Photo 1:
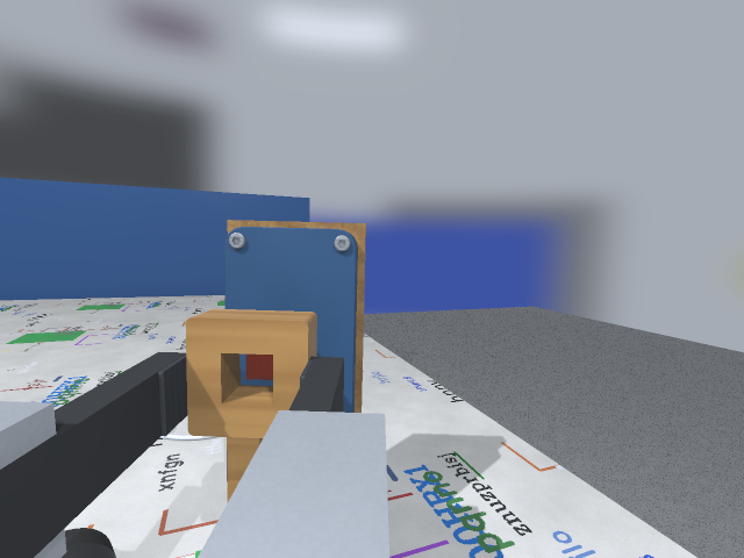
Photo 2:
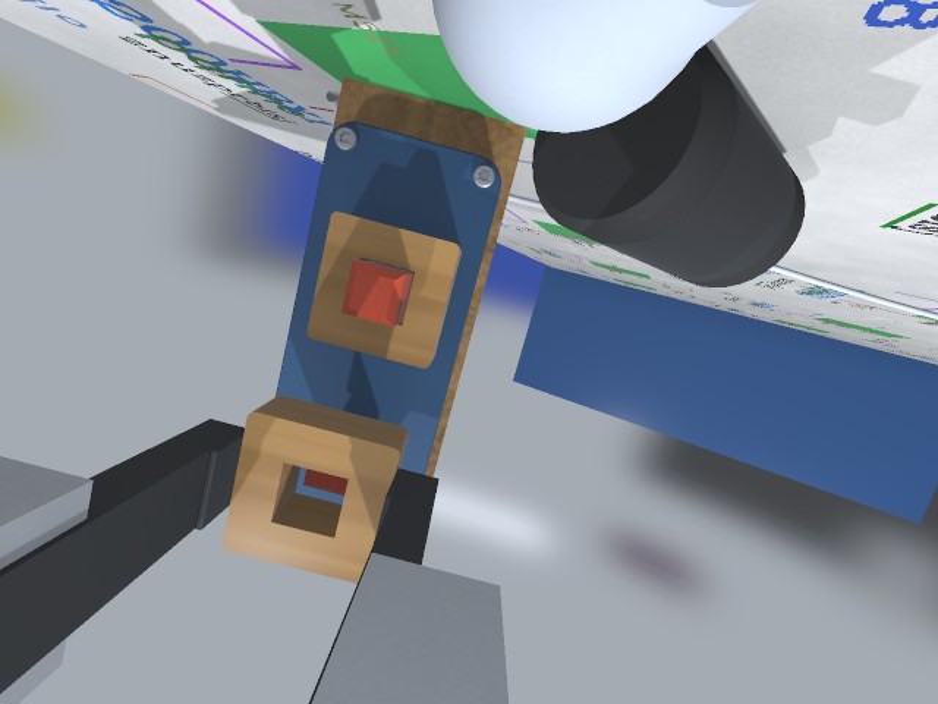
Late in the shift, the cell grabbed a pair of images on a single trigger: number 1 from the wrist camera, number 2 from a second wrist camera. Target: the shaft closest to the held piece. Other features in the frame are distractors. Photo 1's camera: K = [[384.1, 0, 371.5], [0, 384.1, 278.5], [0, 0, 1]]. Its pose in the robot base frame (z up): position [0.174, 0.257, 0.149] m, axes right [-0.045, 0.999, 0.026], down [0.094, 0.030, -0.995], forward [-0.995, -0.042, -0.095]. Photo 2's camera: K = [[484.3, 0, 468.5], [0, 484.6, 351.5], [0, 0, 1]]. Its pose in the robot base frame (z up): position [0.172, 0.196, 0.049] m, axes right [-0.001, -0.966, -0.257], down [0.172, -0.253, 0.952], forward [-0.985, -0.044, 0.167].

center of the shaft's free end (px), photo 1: [264, 362]
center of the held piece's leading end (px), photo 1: [263, 363]
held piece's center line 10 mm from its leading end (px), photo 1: [252, 373]
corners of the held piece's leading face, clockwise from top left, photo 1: [209, 308], [317, 311], [316, 416], [210, 413]
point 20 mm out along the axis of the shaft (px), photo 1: [242, 384]
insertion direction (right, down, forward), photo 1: [0.02, -0.09, 1.00]
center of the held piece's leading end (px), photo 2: [329, 473]
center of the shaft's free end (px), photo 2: [330, 471]
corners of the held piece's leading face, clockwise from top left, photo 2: [276, 393], [410, 428], [379, 549], [250, 517]
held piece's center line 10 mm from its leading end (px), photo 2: [316, 491]
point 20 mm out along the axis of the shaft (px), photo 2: [302, 508]
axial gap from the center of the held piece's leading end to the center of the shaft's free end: 1.3 mm
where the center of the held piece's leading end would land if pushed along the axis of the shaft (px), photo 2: [330, 471]
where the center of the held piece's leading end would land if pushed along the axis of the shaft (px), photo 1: [264, 362]

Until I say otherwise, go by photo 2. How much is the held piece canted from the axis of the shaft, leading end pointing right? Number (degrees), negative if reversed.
-1

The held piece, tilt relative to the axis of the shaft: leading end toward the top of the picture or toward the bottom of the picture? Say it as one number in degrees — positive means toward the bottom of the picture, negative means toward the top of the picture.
0

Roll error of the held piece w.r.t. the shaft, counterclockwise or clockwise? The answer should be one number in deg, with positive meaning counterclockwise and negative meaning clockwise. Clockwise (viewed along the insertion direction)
0

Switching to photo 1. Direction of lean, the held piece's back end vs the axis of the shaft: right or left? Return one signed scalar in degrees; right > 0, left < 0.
-1

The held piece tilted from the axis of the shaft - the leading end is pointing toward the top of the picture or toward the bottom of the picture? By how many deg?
0°
